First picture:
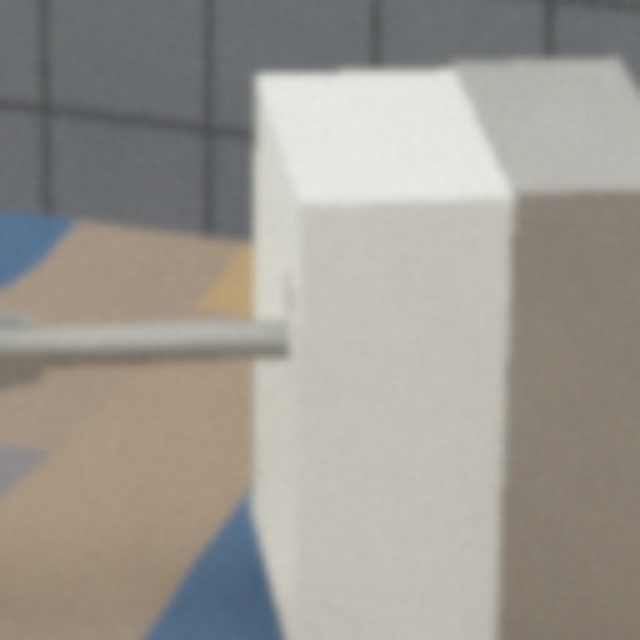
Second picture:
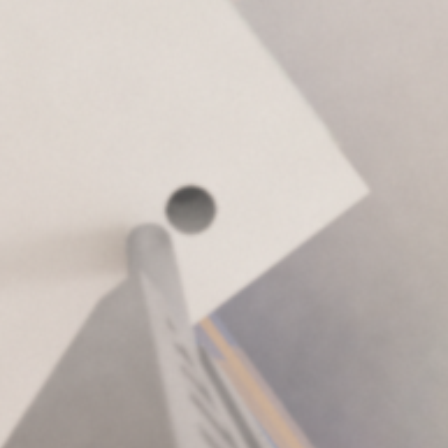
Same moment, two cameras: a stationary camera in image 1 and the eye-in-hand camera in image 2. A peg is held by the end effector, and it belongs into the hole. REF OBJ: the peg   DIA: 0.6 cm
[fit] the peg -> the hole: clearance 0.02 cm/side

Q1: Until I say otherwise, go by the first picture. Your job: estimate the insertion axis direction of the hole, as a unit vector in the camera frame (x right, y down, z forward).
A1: [0.99, -0.05, 0.12]
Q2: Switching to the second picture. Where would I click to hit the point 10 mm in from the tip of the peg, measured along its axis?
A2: (152, 266)
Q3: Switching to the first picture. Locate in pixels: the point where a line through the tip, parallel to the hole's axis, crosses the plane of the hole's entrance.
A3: (288, 338)
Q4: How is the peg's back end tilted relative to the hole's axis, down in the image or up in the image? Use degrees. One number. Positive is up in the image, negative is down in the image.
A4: 0
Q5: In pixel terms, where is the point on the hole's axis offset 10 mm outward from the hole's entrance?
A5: (222, 297)
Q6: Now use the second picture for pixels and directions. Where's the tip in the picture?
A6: (149, 245)
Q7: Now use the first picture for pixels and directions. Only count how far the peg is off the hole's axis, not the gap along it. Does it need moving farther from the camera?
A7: No.
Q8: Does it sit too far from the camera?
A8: Yes.
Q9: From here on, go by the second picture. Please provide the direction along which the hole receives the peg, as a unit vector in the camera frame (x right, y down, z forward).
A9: [0.00, -0.28, 0.96]
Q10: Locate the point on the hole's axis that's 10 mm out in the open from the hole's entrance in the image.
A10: (196, 228)
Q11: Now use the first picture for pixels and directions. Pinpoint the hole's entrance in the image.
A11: (289, 295)
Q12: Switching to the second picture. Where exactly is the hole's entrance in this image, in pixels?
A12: (190, 210)
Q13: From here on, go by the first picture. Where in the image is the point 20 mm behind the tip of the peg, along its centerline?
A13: (154, 343)
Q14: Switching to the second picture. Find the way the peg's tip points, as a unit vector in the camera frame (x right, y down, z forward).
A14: [0.00, -0.28, 0.96]
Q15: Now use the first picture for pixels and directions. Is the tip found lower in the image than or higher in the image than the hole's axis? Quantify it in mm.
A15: 6.4 mm lower
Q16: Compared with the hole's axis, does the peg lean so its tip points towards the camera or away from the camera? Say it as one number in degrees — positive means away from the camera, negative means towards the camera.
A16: 0
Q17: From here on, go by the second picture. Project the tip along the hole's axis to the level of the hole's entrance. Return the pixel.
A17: (149, 245)
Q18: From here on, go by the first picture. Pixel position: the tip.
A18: (287, 338)
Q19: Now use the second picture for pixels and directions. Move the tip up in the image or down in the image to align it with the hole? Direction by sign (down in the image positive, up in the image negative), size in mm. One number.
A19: -4.5
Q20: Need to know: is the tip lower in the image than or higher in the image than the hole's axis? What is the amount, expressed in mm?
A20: 4.5 mm lower
